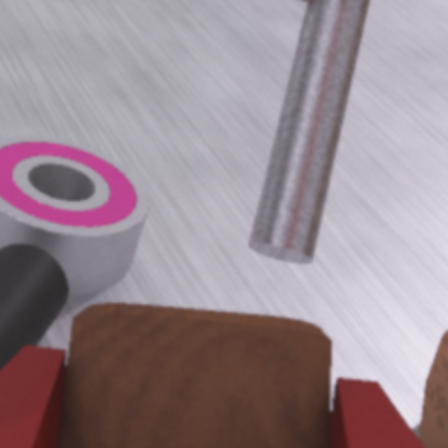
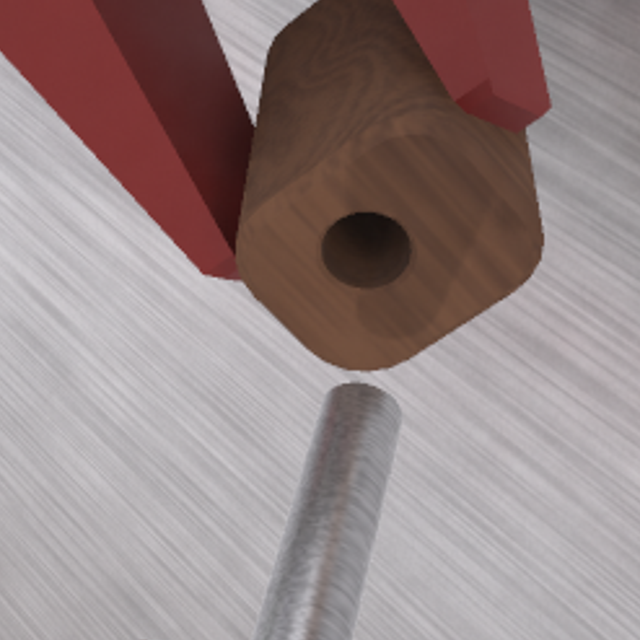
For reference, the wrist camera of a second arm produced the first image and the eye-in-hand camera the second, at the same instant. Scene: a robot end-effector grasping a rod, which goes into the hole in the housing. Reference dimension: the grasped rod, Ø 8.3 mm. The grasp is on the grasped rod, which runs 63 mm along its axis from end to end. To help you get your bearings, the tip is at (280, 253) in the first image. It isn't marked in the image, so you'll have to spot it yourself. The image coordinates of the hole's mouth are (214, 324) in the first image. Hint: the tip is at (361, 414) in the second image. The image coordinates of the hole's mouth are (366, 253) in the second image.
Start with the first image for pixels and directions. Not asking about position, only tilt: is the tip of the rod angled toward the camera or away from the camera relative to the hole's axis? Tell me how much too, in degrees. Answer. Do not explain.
away, 2°
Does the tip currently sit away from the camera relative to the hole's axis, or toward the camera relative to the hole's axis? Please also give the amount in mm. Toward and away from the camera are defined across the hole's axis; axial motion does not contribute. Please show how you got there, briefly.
The first image: tip at (280, 253), hole at (214, 324)
The second image: tip at (361, 414), hole at (366, 253)
Let g be the gap along the axis, d the offset away from the first image's camera, and s the offset to the right in the first image
s ≈ 7.3 mm
In the first image it looks 9.2 mm out along the axis: 0.99 g - 0.16 d = 9.2
In the second image it looks 15.9 mm out along the axis: 0.53 g + 0.68 d + 0.51 s = 15.9
Solving: g = 10.8 mm, d = 9.5 mm
Answer: away, 9.5 mm
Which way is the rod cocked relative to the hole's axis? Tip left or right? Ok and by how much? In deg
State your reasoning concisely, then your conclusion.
Tip at (280, 253)
30 mm back along its center line: (330, 38)
If it were straight, that would be at (289, 35)
The difference has a component of 39.9 px right
At about 7.47 px/mm, that's 39.9 / 7.47 = 5.3 mm
Its tail end leans asin(5.3 / 30) = 10° that way, so its tip points left
Answer: left, 10°
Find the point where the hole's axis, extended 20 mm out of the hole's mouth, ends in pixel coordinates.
(225, 156)
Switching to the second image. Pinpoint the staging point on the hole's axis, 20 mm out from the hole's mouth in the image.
(363, 371)
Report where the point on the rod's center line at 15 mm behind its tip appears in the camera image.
(332, 524)
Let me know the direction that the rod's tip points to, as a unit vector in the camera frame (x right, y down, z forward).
[0.24, -0.58, 0.78]
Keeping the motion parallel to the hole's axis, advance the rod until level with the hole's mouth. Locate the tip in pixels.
(363, 350)
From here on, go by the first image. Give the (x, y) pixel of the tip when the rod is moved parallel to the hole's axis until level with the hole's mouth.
(276, 342)
